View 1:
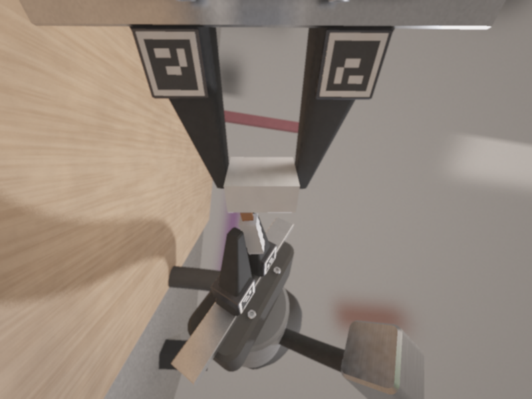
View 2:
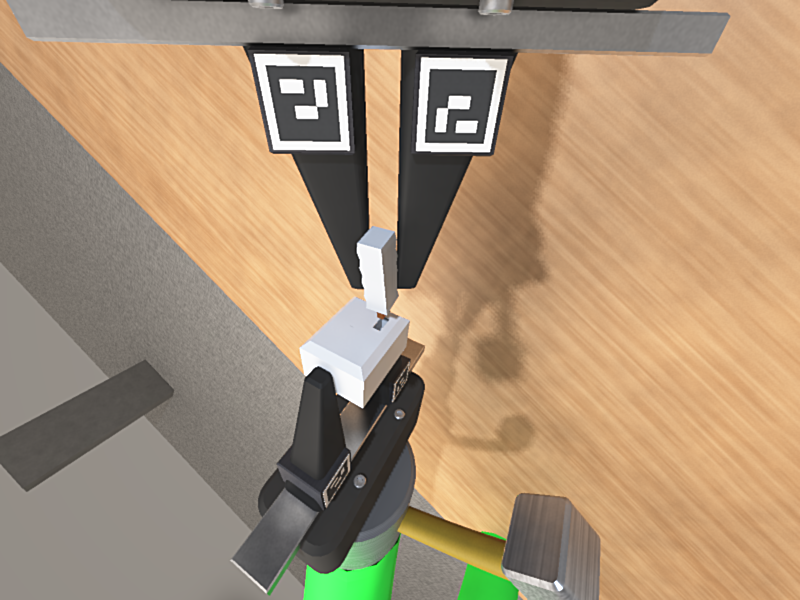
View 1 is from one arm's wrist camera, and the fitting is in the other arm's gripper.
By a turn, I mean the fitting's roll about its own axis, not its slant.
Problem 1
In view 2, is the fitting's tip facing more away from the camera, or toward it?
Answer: away
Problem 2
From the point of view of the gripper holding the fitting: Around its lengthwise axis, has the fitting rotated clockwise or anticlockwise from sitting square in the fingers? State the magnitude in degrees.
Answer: 27.0° clockwise
